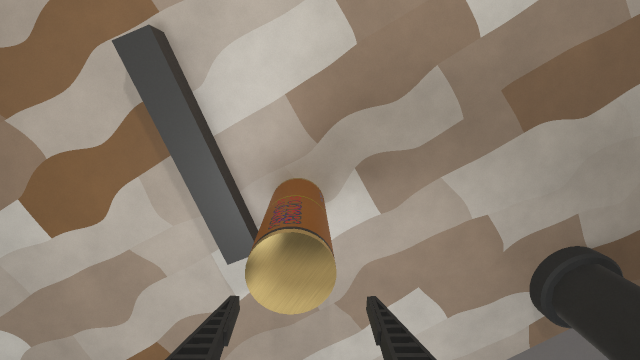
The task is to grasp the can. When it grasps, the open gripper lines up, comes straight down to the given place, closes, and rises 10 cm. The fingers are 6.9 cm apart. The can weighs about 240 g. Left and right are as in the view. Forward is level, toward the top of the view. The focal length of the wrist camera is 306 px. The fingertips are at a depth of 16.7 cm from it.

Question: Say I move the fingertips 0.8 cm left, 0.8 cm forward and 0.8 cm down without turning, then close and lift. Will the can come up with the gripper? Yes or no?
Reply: No

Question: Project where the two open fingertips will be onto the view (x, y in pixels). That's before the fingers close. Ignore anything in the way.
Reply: [227, 281] and [350, 282]
